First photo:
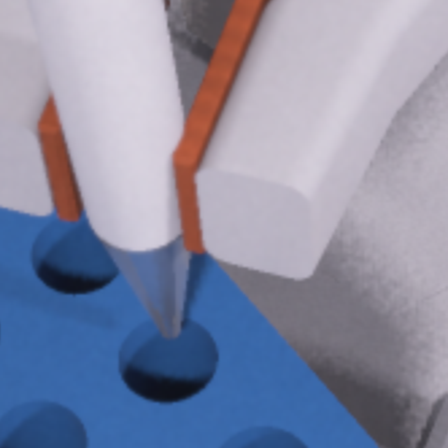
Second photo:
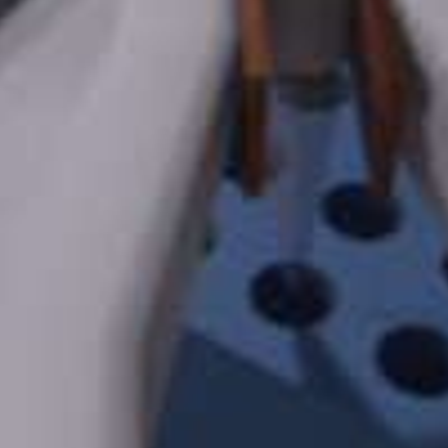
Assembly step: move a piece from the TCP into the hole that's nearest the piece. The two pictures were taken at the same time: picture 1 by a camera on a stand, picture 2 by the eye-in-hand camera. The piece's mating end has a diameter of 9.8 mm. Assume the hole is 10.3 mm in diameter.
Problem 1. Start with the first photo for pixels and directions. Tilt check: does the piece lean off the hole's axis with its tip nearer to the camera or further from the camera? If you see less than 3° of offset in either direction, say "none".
Further

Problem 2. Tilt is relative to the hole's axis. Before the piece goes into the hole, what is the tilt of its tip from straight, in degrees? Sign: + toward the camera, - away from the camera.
-6°

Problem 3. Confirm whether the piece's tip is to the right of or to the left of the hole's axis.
Right

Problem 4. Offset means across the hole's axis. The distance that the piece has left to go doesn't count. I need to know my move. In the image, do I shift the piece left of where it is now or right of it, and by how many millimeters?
Left of it, 0.7 mm

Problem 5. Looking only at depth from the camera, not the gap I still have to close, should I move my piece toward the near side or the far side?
Toward the near side.

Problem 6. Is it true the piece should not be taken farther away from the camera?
Yes
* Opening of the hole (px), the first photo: (167, 359)
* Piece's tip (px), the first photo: (170, 330)
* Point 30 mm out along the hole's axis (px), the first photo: (143, 205)
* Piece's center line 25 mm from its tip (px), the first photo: (147, 227)
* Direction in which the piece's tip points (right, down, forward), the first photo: [0.23, 0.33, 0.91]
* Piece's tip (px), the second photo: (295, 282)
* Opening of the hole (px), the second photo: (292, 294)
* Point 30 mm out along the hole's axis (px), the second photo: (306, 91)
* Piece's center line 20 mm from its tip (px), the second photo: (298, 135)
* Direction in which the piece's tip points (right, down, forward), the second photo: [0.02, 0.91, 0.42]
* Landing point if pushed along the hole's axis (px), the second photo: (293, 304)
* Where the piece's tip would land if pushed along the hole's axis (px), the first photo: (173, 346)
